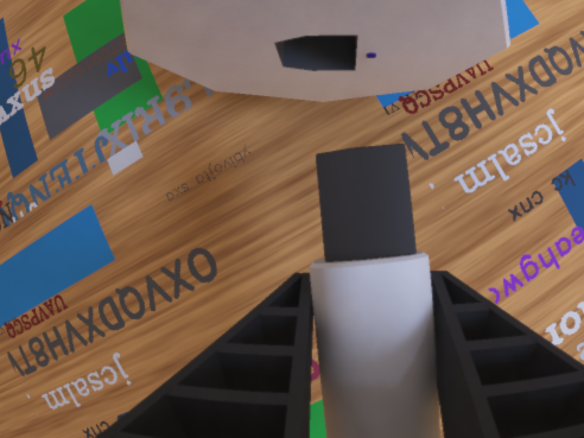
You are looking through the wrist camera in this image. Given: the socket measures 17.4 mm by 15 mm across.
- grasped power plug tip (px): [357, 156]
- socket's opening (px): [317, 54]
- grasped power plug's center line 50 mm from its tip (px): [381, 430]
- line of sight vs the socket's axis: 67 degrees
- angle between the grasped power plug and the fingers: 53 degrees
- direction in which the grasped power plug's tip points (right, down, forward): [-0.09, -0.98, 0.17]
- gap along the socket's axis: 2.0 cm
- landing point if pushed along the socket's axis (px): [356, 48]
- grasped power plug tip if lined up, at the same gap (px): [316, 158]

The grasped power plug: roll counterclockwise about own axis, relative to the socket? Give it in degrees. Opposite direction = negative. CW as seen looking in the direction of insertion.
-1

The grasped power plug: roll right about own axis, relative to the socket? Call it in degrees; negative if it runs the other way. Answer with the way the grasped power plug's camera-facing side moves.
1

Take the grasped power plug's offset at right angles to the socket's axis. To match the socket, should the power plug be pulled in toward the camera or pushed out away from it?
Pushed out

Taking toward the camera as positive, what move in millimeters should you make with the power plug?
-3 mm
